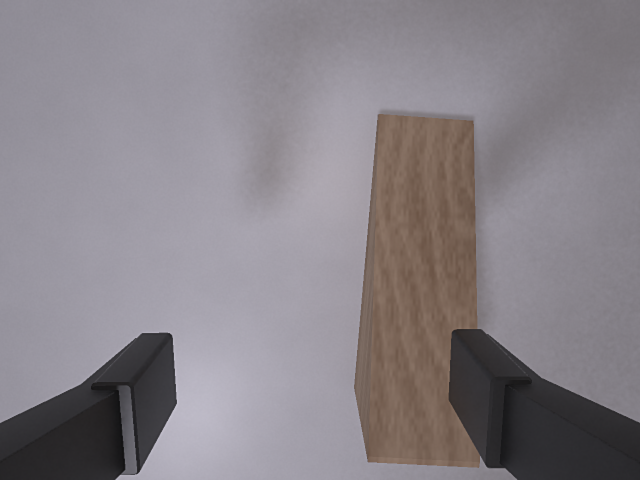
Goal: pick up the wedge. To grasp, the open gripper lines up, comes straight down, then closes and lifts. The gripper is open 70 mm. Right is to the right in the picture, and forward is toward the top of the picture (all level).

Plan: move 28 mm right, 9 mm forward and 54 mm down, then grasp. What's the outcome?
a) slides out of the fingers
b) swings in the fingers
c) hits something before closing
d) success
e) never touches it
d

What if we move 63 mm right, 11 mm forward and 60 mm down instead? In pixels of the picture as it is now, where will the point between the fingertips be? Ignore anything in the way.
(477, 269)
